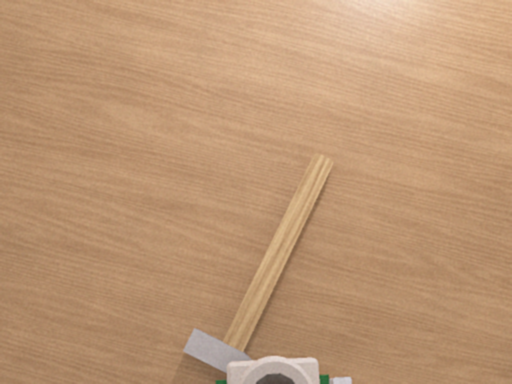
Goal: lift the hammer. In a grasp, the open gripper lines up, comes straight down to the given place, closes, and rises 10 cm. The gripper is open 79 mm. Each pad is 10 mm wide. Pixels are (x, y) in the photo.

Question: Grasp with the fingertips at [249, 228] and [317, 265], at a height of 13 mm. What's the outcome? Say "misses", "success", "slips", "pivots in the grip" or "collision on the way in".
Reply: pivots in the grip
